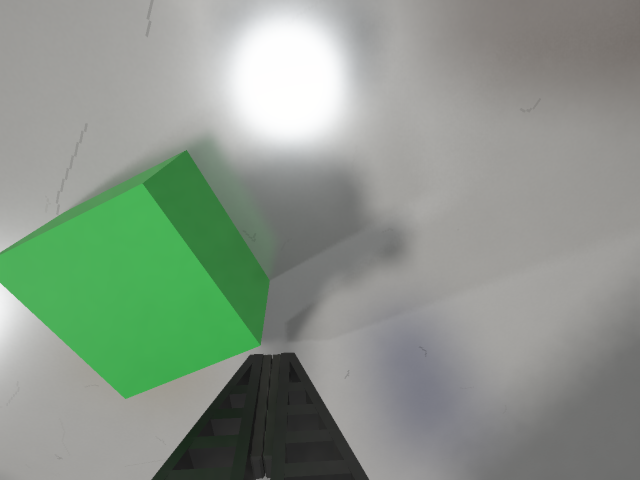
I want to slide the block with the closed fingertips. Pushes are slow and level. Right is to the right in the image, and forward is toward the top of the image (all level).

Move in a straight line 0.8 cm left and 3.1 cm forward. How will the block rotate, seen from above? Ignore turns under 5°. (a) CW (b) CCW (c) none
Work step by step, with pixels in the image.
The push goes from (273, 363) to (232, 269).
In the image, it goes mostly up.
The center of mass is at (156, 274). Projected to the push's height, it's at (165, 260).
The push's line passes right of the center of mass.
Pushing up, right of the center of mass, turns it counterclockwise.
Answer: b

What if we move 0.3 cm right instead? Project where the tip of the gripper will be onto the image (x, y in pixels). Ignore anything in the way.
(284, 362)
